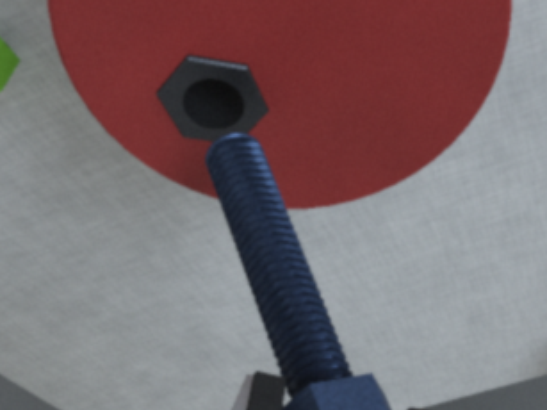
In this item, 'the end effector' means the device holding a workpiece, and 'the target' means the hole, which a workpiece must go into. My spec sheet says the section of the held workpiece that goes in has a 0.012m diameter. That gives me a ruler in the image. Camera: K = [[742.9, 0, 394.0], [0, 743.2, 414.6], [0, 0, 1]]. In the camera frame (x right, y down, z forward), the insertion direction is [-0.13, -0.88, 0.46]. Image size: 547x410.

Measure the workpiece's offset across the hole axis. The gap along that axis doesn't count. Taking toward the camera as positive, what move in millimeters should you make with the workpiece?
3 mm
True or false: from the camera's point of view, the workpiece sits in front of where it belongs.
False
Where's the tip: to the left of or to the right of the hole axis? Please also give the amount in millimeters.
Right, 4 mm
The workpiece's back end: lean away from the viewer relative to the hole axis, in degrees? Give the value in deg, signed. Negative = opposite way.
2
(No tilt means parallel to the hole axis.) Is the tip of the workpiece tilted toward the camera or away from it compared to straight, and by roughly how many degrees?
Toward the camera, 2°
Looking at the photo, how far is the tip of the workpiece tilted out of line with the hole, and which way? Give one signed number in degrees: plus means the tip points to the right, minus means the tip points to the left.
-14°
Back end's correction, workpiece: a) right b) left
b
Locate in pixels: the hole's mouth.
[213, 105]
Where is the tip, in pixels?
[233, 154]
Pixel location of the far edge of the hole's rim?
[215, 129]
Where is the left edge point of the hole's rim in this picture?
[182, 103]
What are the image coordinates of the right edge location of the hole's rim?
[244, 106]
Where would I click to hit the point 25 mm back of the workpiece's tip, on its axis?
[270, 251]
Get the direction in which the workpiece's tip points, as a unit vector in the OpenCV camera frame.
[-0.36, -0.86, 0.37]
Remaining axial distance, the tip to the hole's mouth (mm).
11 mm
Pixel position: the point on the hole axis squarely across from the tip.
[214, 143]
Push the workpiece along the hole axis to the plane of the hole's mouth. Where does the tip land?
[231, 116]
